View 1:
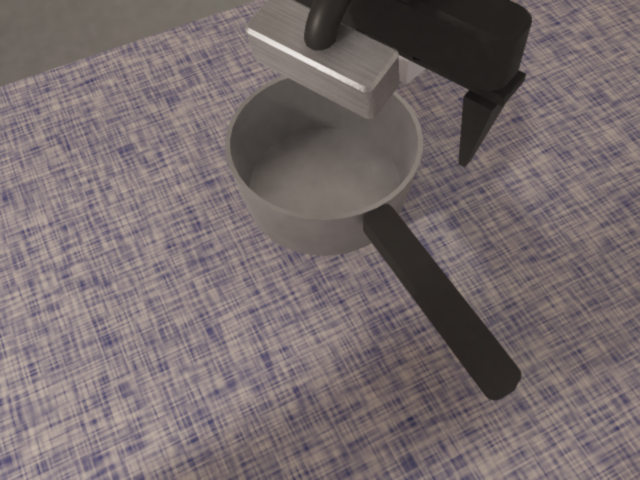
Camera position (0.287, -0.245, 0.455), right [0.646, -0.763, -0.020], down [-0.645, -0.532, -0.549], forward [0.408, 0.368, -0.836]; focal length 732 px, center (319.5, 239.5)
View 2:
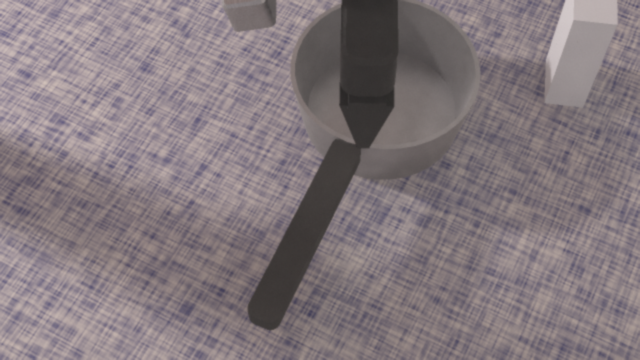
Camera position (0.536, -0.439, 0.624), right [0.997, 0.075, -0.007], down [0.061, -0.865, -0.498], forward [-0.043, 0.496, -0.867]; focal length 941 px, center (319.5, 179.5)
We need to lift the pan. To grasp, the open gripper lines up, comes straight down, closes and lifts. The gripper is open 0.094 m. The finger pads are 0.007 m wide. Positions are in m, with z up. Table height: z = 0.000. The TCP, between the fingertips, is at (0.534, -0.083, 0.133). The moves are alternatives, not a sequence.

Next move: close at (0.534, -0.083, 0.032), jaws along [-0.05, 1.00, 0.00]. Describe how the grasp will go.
It swings in the fingers, since they grip too far from its center of mass.

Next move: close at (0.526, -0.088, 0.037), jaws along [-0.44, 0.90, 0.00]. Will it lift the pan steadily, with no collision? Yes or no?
No
